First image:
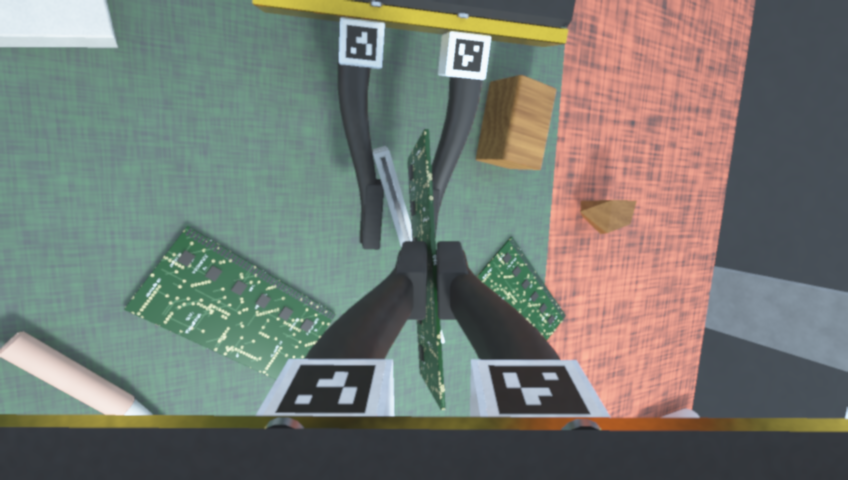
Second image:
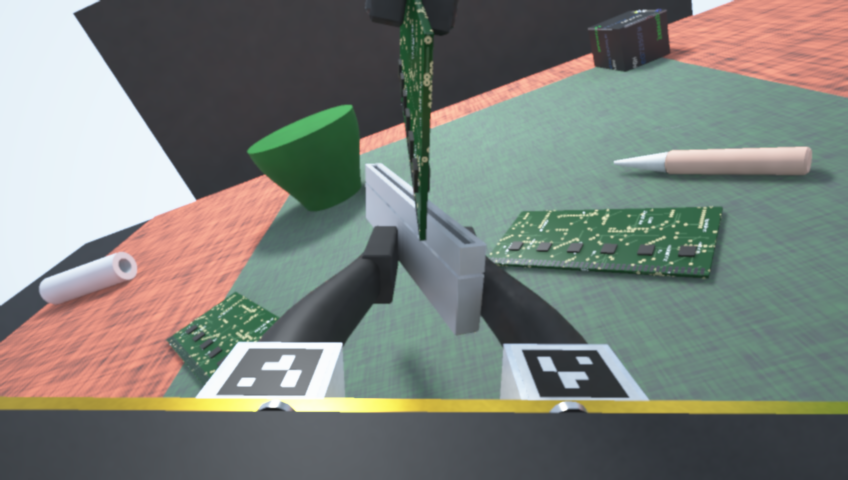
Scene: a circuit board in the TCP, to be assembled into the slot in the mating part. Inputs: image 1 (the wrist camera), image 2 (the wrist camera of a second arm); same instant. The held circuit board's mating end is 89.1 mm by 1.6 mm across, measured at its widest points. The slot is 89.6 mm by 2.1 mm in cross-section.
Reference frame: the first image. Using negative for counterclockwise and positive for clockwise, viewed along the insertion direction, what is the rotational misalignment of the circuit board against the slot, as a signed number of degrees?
+14°

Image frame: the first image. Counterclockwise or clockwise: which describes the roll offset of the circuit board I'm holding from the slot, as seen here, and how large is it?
Clockwise, 14°.

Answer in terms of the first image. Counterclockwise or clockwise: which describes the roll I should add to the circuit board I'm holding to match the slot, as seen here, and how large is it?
Counterclockwise, 14°.

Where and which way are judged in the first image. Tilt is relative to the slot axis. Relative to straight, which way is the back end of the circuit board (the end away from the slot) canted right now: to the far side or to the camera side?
Camera side

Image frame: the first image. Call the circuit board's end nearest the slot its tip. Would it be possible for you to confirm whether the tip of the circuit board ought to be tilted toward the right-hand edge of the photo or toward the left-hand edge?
It ought to be tilted toward the right-hand edge.

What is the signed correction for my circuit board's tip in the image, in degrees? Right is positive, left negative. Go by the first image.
7°

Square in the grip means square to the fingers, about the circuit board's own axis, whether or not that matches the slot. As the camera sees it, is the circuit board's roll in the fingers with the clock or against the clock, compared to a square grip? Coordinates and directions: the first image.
against the clock

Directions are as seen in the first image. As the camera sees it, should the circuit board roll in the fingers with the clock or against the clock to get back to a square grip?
with the clock
